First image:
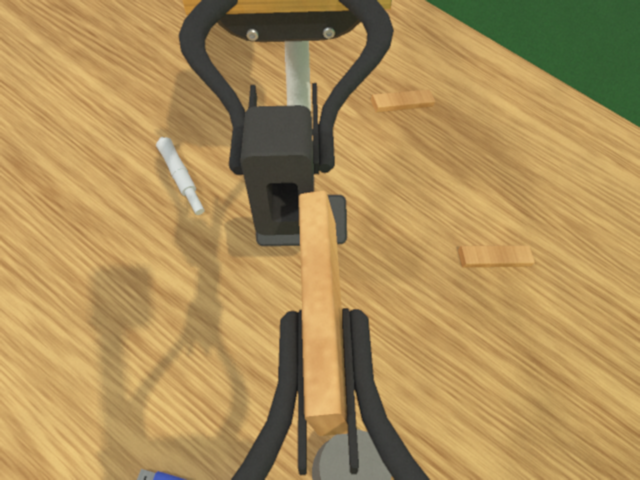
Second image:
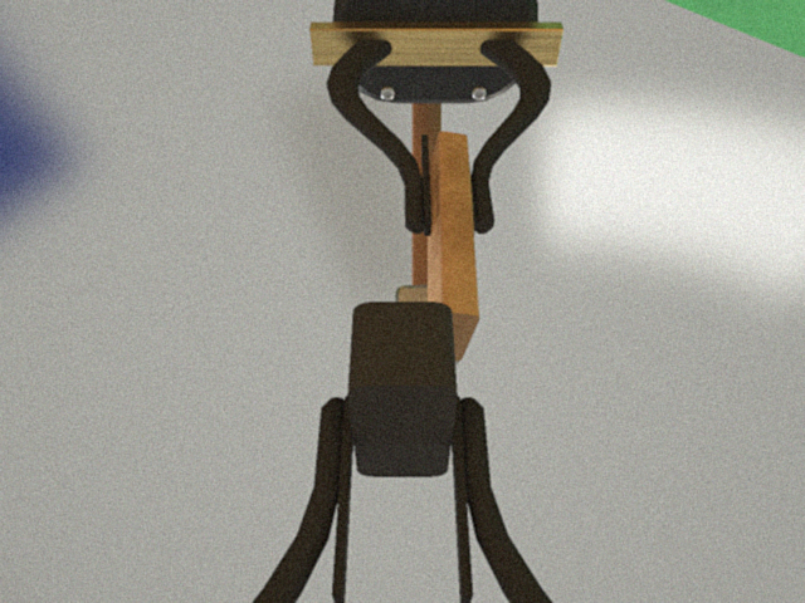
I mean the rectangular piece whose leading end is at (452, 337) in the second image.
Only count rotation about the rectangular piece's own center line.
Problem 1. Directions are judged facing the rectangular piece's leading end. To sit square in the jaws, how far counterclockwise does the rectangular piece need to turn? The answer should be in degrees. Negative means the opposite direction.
10

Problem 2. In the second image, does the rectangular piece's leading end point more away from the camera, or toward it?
Toward
